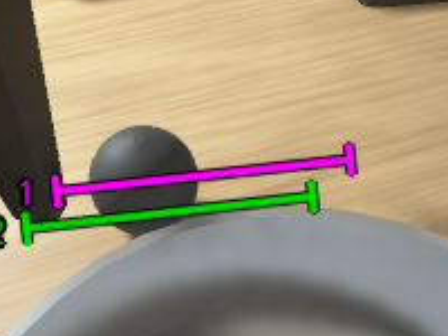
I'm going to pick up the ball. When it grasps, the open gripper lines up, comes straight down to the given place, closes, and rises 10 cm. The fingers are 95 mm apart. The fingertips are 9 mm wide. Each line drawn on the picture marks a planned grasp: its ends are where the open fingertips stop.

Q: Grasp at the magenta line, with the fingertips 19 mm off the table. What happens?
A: It's held firmly, and lifts cleanly.
